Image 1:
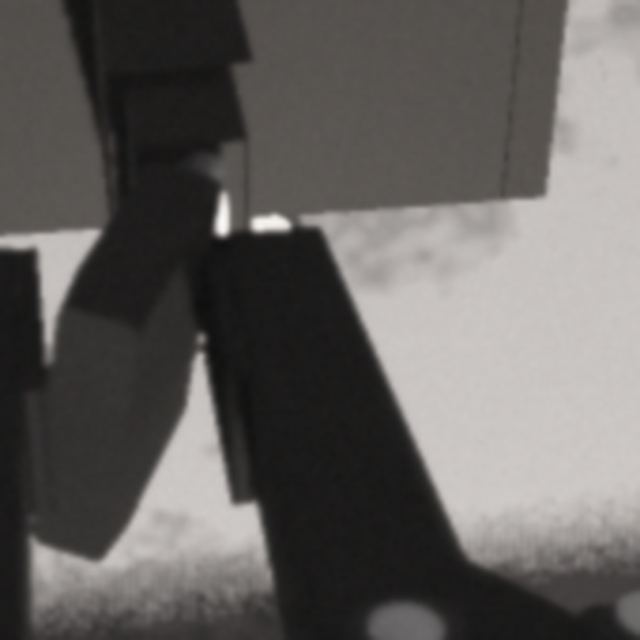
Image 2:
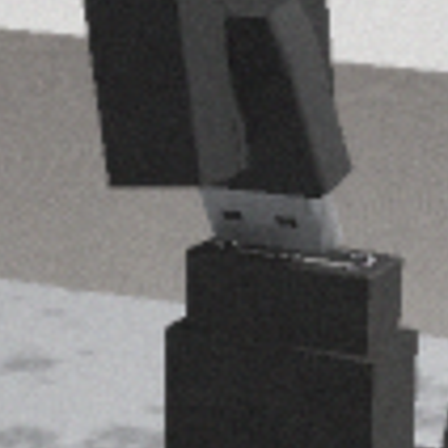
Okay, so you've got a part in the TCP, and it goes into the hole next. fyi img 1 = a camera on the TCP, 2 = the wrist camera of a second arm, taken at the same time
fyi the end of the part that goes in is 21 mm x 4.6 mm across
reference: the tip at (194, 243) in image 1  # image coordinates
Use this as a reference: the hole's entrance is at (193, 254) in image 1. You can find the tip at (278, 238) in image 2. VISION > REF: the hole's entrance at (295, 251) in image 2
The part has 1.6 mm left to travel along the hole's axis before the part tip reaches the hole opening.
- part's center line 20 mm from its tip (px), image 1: (138, 341)
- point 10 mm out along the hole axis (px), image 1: (203, 314)
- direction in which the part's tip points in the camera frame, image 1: [0.39, -0.44, 0.81]
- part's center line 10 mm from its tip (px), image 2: (258, 177)
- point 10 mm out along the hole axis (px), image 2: (296, 182)
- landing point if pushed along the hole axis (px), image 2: (277, 249)
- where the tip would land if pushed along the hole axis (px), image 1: (192, 234)
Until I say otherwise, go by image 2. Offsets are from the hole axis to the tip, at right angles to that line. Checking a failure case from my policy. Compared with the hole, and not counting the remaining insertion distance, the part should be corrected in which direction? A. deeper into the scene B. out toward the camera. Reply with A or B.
B
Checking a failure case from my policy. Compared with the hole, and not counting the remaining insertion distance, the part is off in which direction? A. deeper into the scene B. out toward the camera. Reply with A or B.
A
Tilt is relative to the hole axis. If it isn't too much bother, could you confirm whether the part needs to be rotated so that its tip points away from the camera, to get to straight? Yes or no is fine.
No
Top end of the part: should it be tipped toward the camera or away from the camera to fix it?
away
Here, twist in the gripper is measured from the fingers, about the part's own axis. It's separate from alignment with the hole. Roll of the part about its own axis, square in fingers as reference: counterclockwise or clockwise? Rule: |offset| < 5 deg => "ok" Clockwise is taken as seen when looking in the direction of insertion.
clockwise
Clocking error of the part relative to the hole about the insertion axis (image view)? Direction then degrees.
CW 9 deg
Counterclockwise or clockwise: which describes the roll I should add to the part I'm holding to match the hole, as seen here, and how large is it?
Counterclockwise, 9°.
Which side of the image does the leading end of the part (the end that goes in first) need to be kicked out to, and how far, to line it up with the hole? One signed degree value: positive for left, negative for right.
16°
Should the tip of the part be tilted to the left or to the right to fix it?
The tip should be tilted to the left.
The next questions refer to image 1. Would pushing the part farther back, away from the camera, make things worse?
No
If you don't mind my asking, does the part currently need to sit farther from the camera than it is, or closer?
farther
